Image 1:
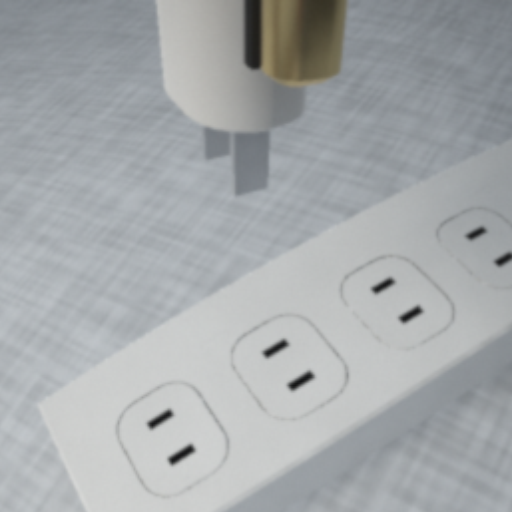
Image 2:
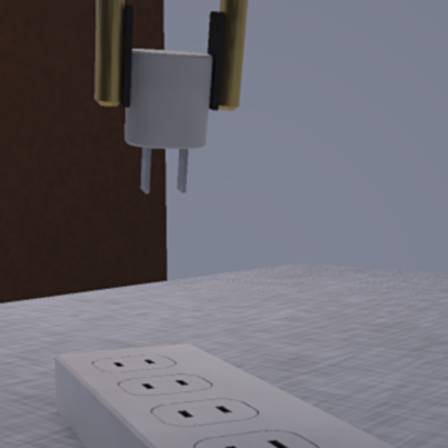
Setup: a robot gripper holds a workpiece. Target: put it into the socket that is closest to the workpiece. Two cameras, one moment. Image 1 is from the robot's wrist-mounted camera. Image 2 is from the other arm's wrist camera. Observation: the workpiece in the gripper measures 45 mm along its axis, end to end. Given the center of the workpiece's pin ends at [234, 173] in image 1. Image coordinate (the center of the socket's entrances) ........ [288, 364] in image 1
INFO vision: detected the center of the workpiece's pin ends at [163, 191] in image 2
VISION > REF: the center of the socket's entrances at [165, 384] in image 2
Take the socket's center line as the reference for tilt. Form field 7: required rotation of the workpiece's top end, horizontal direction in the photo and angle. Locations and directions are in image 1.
Left, 12°
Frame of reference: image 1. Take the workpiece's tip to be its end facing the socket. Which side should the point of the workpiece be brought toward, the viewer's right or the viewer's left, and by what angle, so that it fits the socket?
The viewer's right, 12°
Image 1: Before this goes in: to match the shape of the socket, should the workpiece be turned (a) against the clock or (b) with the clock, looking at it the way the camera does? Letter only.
a
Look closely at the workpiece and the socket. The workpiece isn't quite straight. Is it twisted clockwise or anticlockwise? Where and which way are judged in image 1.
clockwise
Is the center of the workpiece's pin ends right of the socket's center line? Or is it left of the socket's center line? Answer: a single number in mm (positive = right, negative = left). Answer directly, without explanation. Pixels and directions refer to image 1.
-1
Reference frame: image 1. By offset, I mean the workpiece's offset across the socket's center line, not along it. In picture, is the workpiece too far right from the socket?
No
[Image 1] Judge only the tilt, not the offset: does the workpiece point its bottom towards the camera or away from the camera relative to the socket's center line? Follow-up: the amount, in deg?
4° towards
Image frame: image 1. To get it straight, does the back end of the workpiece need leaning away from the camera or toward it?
Toward the camera
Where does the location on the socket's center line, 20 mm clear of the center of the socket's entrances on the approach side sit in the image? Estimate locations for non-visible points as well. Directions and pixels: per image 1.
[277, 321]
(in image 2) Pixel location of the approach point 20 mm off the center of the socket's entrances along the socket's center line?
[164, 328]
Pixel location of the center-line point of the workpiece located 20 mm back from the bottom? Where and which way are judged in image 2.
[166, 131]
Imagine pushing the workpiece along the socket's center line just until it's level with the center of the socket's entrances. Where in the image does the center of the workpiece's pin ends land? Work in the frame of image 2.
[165, 383]
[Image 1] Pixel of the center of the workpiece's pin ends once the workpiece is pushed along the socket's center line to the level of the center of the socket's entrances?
[284, 364]
